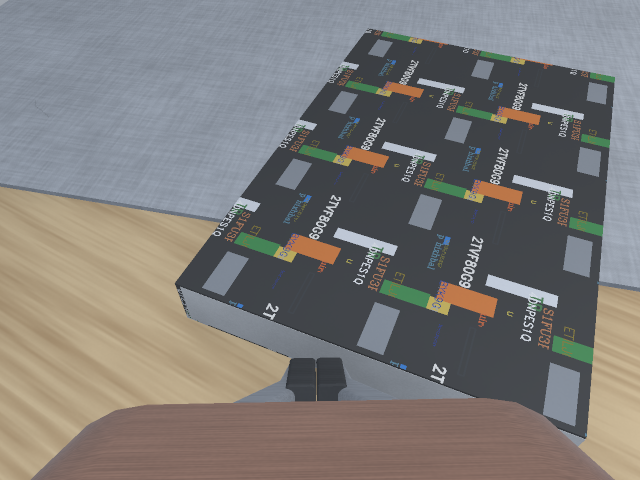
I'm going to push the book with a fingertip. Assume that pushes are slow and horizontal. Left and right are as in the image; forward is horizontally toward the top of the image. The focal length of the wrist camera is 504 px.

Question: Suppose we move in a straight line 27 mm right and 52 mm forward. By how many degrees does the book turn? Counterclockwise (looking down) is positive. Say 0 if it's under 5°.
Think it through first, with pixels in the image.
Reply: The push goes from (316, 396) to (386, 267).
In the image, it goes mostly up.
The center of mass is at (433, 178).
The push's line passes through the center of mass.
Pushing up, through the center of mass, slides it with almost no turn.
Answer: 0

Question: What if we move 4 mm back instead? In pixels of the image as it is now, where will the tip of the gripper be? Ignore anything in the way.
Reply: (316, 409)
